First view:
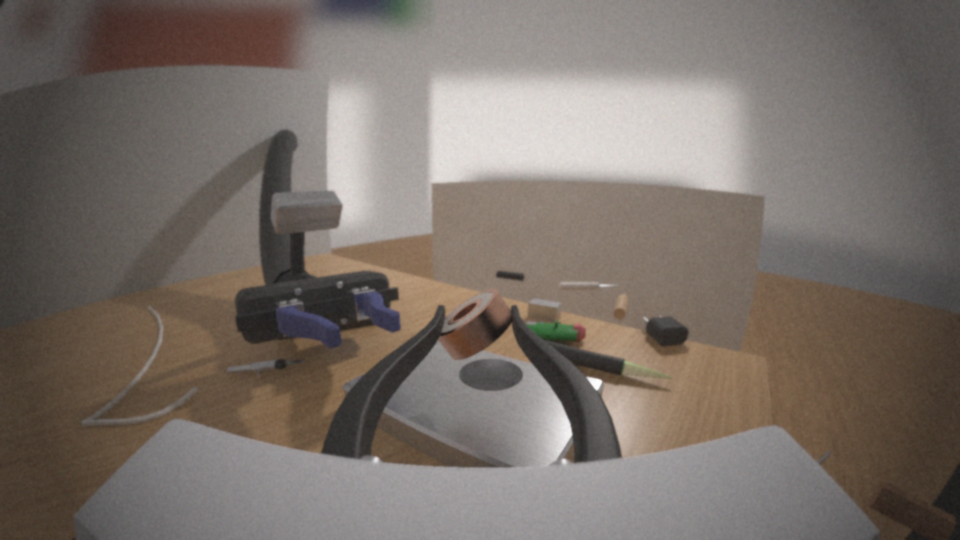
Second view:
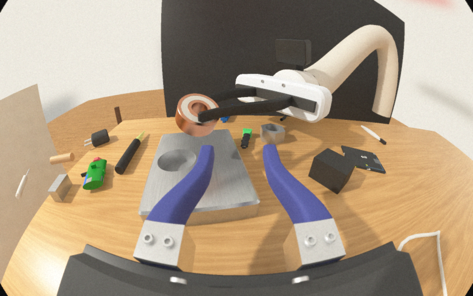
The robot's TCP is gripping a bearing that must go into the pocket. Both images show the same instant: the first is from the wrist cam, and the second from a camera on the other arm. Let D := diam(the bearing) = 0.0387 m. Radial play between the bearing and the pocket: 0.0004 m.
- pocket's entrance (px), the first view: (490, 373)
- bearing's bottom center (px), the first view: (481, 334)
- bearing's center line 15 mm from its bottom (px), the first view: (464, 311)
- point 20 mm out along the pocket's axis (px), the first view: (491, 344)
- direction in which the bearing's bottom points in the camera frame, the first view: [0.56, 0.81, 0.19]
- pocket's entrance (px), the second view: (176, 159)
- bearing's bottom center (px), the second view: (195, 119)
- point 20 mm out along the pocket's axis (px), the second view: (173, 141)
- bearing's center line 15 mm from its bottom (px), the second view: (199, 108)
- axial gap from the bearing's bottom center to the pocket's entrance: 36.7 mm
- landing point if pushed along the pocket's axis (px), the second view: (198, 153)
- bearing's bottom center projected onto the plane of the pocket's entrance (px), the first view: (481, 394)

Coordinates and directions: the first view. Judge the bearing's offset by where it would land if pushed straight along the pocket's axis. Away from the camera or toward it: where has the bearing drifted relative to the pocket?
Toward it

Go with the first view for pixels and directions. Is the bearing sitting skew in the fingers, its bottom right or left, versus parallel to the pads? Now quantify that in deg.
right, 34 degrees

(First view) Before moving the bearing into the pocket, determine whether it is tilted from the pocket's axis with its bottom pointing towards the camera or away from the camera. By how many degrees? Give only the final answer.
towards, 1 degree

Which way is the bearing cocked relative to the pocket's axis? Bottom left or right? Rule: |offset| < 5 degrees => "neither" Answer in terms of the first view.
right
